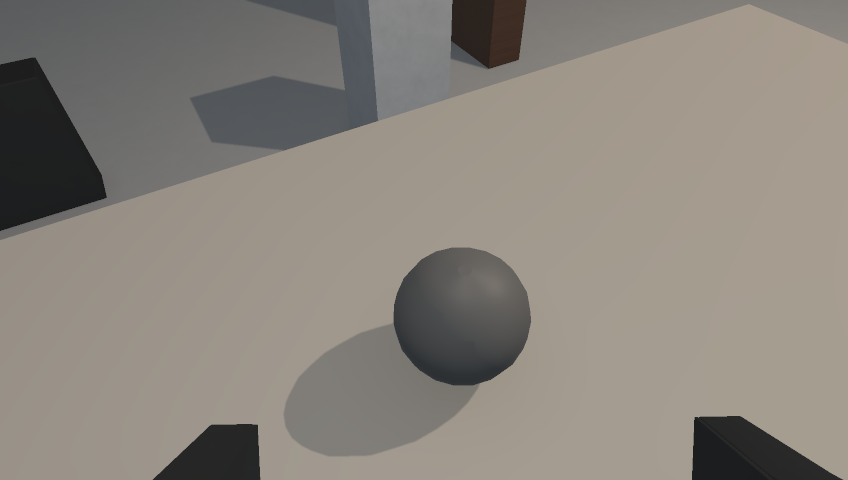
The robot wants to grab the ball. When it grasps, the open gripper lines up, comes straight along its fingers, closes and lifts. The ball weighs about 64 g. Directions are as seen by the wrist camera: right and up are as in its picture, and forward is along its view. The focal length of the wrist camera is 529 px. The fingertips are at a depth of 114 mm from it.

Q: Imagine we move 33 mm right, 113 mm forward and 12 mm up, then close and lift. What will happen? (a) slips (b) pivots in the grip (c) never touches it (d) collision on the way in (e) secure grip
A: d

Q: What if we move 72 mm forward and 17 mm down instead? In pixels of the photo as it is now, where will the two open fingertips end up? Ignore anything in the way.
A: (323, 427) and (588, 423)

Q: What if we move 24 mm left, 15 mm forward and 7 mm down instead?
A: (181, 470) and (564, 463)
